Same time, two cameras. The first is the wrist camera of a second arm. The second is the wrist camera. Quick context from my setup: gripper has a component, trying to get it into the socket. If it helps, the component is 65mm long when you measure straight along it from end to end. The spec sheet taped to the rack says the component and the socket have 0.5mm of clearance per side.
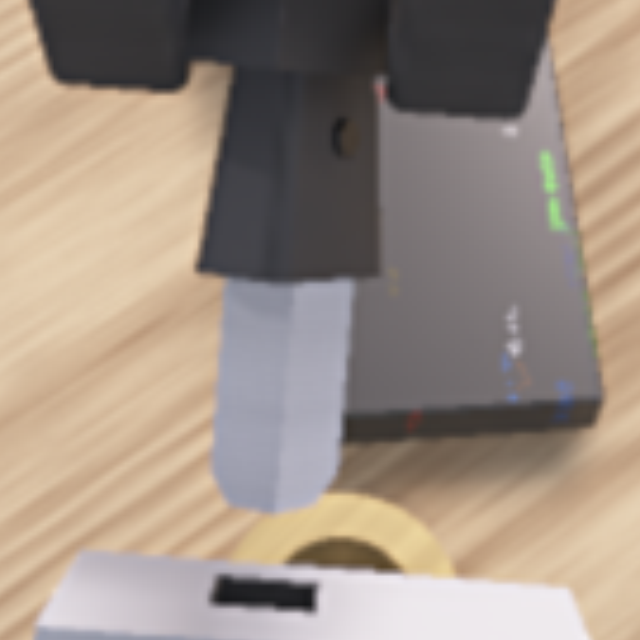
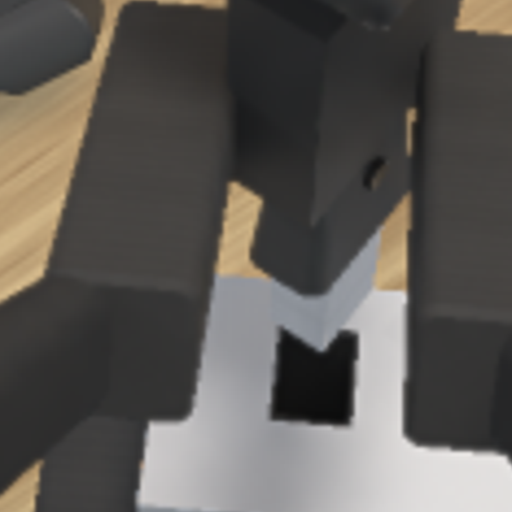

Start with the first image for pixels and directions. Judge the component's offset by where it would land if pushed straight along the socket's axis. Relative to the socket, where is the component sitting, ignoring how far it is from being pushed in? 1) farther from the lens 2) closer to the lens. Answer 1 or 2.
1
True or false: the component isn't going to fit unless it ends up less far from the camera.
True
